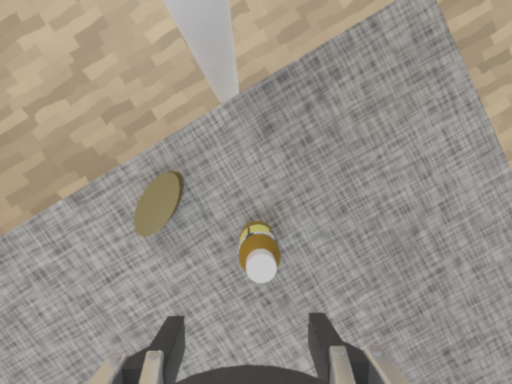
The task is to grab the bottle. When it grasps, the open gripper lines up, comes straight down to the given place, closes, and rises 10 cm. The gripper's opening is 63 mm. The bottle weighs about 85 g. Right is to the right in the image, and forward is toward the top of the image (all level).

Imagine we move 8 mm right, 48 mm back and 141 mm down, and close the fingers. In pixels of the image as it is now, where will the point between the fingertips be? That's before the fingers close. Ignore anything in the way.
(254, 290)

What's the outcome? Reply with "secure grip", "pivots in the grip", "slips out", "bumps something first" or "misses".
misses

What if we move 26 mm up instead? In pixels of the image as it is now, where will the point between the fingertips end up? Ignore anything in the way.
(247, 366)

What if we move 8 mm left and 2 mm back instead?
(231, 335)

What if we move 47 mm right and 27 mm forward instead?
(339, 278)

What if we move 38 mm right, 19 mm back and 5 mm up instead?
(322, 369)
